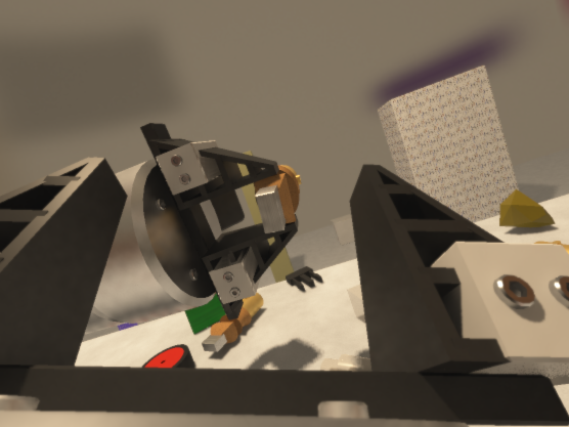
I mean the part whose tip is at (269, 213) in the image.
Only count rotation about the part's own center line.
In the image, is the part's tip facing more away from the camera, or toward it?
Toward
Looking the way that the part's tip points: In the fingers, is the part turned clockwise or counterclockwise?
Counterclockwise
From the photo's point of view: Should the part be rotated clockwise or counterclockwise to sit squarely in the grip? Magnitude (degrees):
Counterclockwise, 7°
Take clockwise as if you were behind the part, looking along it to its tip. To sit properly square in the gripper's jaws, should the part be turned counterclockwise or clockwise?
Clockwise
